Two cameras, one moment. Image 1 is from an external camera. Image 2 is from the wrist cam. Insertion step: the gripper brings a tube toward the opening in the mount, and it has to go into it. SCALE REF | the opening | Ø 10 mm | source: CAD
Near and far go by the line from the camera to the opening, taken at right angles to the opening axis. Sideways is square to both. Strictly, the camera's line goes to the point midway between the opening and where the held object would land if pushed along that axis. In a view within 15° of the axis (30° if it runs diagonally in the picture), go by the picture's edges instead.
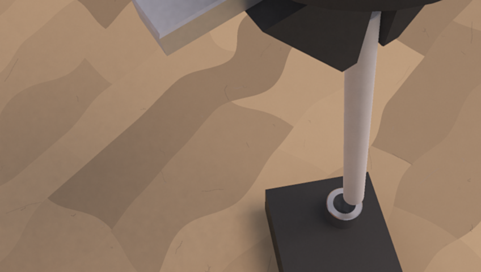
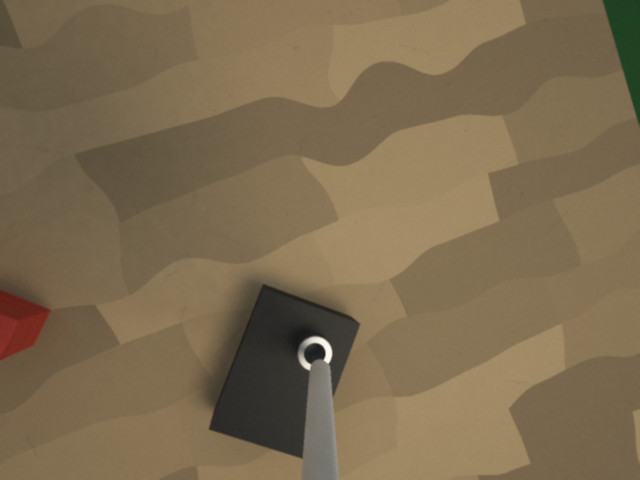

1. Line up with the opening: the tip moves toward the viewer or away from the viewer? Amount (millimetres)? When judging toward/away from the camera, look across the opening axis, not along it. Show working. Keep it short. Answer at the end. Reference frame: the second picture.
The second picture: tip at (319, 369), opening at (315, 353)
The first picture: tip at (353, 195), opening at (344, 203)
Let g be the gap along the axis, d the offset away from the second picture's camera, and s the offset to the right in the second picture
s ≈ -1.0 mm
In the second picture it looks 6.5 mm out along the axis: 0.29 g + 0.96 d + 0.01 s = 6.5
In the first picture it looks 4.1 mm out along the axis: 0.46 g - 0.23 d + 0.86 s = 4.1
Solving: g = 12.3 mm, d = 3.1 mm
=> 3.1 mm toward
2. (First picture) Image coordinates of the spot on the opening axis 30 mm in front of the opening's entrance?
(353, 169)
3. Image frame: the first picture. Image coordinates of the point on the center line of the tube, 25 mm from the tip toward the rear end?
(354, 170)
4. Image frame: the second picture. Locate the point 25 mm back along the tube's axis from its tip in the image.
(319, 392)
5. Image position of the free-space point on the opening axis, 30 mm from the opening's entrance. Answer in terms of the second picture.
(325, 375)
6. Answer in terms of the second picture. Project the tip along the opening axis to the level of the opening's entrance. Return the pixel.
(316, 361)
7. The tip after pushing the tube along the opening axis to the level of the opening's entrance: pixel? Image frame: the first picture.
(349, 208)
